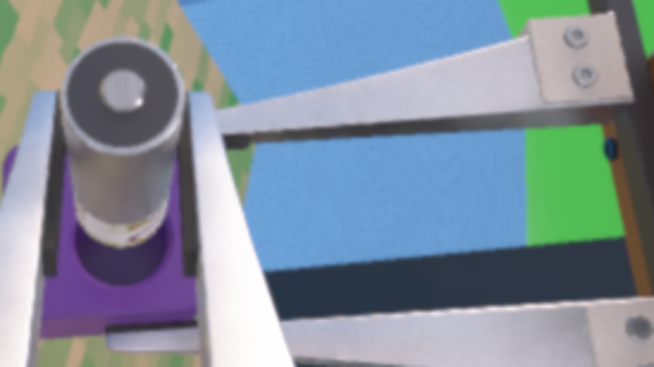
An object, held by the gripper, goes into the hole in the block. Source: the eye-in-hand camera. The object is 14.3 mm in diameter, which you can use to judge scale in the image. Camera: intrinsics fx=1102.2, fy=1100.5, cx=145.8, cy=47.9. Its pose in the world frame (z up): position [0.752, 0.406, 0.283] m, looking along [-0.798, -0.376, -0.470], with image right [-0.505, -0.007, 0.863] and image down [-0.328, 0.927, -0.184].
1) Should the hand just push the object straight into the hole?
Yes. It's lined up and straight, so guide it straight in.
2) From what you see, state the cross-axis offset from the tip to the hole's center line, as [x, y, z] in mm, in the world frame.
[0.0, 0.0, 0.0]
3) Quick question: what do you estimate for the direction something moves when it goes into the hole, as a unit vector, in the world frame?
[-0.85, 0.00, -0.52]
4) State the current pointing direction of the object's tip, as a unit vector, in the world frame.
[-0.85, 0.00, -0.53]
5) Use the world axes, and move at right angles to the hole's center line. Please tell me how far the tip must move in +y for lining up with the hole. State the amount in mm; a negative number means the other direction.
0.0
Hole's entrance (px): (121, 237)
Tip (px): (121, 201)
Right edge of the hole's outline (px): (168, 237)
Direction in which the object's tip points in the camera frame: [-0.02, 0.37, 0.93]
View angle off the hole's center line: 12 deg
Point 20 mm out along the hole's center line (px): (121, 210)
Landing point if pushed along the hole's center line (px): (121, 237)
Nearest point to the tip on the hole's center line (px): (120, 201)
